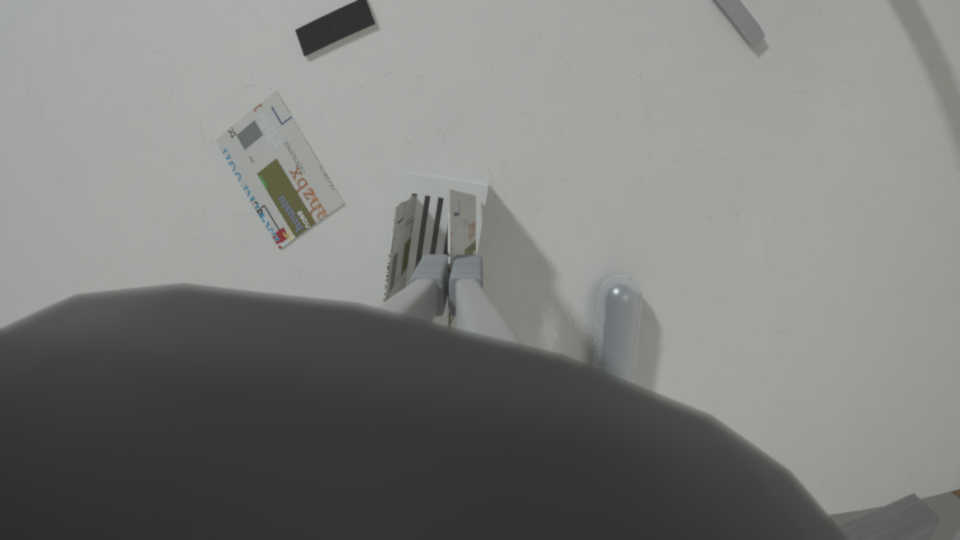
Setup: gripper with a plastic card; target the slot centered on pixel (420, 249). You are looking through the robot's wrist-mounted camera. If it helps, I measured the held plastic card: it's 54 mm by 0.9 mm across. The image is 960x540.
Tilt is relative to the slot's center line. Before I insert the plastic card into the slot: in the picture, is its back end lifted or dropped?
Lifted

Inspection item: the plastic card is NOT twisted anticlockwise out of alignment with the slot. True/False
False

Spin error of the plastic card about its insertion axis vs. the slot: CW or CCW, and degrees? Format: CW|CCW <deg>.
CCW 9.4

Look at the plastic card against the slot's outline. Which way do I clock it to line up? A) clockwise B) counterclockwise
A

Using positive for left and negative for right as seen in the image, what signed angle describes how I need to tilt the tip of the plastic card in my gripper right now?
4.8°

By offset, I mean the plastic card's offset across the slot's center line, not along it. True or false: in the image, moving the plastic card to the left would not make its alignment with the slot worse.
True
